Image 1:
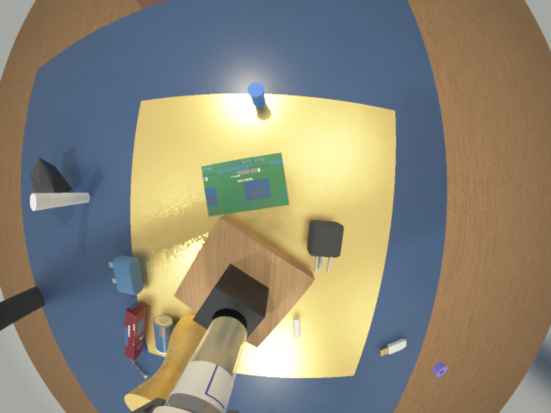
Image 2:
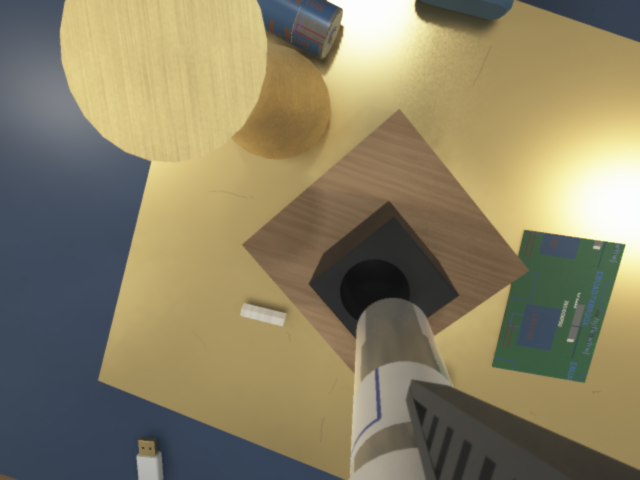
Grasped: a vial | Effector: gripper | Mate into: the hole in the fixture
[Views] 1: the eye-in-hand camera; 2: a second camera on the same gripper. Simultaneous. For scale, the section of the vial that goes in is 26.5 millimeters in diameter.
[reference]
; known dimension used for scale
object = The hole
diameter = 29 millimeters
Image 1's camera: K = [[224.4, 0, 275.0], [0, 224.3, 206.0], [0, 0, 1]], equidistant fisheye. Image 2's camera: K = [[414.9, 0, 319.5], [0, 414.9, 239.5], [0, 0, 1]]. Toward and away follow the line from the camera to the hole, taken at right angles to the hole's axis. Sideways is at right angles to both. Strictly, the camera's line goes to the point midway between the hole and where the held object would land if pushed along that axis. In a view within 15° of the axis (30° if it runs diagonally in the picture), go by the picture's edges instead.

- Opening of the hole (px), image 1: [229, 323]
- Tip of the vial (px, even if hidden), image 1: [228, 331]
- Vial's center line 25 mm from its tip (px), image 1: [219, 352]
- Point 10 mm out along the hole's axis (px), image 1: [226, 330]
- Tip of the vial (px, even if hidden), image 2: [392, 331]
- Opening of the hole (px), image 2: [374, 292]
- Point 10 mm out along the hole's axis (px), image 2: [374, 301]
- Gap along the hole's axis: 22.2 mm
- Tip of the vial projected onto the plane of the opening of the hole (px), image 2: [390, 308]
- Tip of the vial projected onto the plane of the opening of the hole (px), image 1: [234, 315]
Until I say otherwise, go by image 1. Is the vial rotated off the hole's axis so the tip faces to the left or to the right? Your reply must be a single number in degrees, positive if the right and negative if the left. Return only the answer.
1
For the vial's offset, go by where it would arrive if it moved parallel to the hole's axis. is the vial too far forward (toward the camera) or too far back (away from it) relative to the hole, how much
too far forward, 9.5 mm
